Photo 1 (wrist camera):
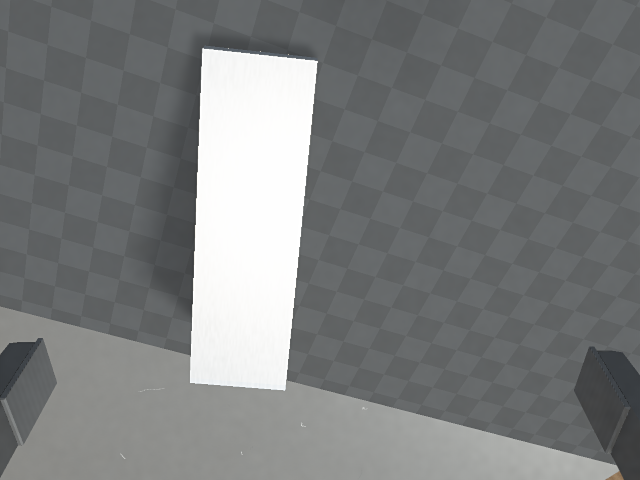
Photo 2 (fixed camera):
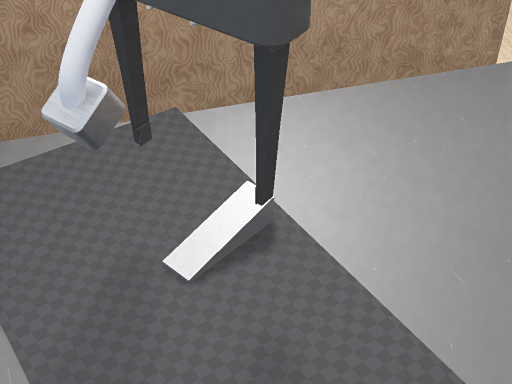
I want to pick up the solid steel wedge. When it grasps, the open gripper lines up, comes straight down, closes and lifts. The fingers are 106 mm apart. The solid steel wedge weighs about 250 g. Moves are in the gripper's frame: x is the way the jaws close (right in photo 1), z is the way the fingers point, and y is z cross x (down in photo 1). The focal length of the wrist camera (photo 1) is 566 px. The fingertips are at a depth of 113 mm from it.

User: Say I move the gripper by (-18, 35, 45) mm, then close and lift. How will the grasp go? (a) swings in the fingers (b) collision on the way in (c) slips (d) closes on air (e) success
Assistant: e

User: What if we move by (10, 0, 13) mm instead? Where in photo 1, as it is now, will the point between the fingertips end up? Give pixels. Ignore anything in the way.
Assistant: (363, 323)

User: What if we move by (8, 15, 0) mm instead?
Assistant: (352, 416)

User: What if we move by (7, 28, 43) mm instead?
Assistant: (342, 329)

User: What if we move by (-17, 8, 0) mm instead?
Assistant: (233, 390)
